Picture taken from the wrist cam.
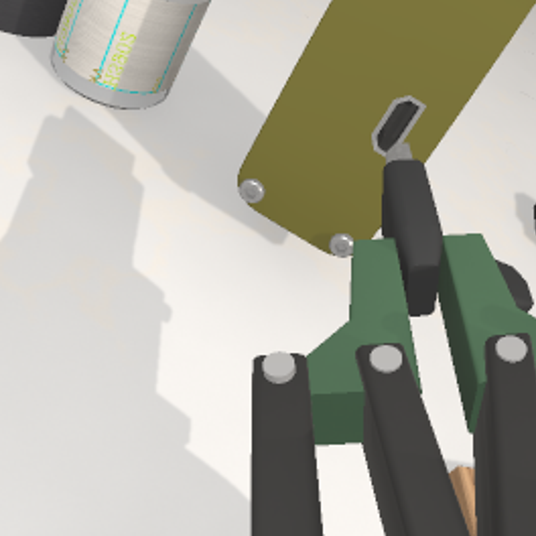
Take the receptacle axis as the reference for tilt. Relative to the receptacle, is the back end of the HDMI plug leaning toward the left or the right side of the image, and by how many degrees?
Toward the right side, 20 degrees

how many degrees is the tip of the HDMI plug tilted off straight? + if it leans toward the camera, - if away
+5°

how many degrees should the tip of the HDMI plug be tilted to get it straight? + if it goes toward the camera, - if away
-5°

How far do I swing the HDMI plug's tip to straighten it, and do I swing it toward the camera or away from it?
5°, away from the camera

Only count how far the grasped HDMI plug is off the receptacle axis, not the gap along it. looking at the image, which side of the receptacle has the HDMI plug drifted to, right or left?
right

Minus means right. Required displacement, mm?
3.8 mm

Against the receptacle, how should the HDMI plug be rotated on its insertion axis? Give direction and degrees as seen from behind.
Clockwise 29°

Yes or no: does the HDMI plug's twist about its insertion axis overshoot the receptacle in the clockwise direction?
No

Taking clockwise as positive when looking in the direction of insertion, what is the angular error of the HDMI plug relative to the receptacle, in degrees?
-29°
